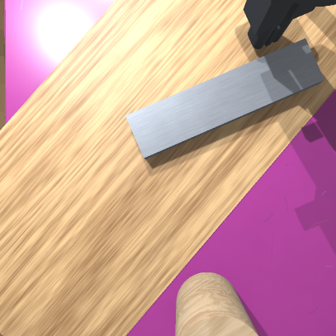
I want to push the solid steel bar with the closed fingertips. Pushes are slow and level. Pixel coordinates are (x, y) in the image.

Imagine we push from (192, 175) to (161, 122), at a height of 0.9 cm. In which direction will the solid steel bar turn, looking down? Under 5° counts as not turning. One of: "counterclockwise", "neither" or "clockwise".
clockwise
